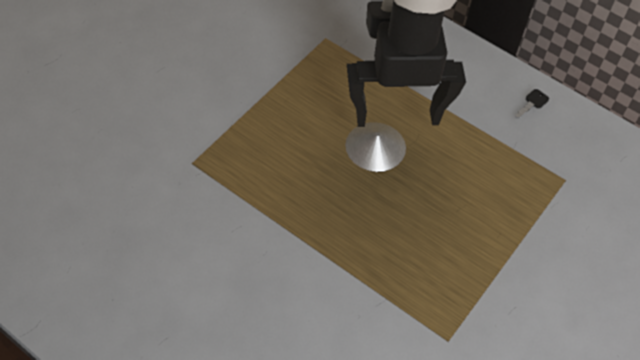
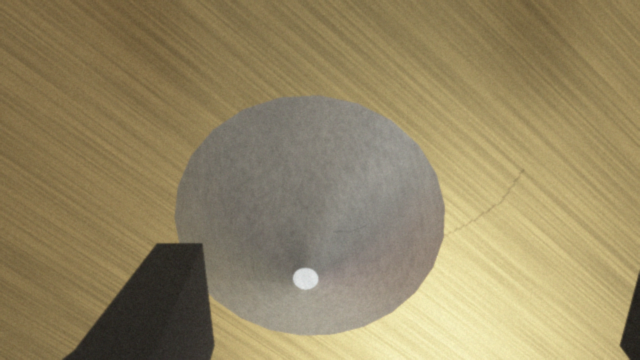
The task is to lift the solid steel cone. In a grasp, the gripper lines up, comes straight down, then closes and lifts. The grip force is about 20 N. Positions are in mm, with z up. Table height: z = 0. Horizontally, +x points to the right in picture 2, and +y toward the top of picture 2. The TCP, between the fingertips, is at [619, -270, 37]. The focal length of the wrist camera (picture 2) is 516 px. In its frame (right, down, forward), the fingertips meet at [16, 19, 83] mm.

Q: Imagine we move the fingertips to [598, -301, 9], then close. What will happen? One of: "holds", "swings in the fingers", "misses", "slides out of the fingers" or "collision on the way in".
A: slides out of the fingers

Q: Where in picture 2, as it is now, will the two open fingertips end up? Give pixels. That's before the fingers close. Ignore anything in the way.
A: [158, 334] and [445, 334]

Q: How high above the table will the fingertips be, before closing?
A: 9 mm

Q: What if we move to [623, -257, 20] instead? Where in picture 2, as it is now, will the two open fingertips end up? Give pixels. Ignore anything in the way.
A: [243, 184] and [619, 181]

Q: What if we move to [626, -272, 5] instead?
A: [273, 219] and [582, 217]
